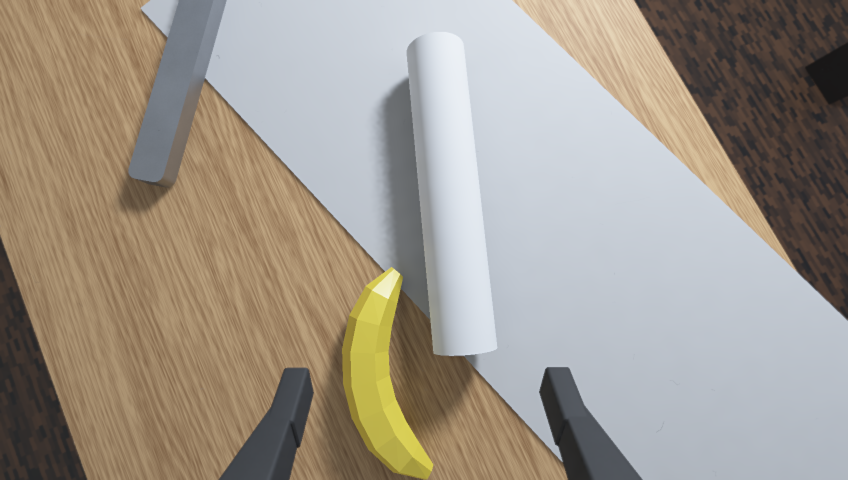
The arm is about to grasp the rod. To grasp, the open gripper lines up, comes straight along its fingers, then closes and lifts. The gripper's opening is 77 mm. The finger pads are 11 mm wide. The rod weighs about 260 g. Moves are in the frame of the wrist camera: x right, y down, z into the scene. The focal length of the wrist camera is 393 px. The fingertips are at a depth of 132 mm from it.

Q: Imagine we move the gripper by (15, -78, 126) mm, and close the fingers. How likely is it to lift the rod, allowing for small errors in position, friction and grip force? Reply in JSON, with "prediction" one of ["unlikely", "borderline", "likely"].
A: {"prediction": "borderline"}

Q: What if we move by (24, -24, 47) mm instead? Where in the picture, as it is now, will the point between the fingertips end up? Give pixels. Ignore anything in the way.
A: (479, 290)

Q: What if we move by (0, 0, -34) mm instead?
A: (428, 428)

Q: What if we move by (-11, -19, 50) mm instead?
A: (402, 299)
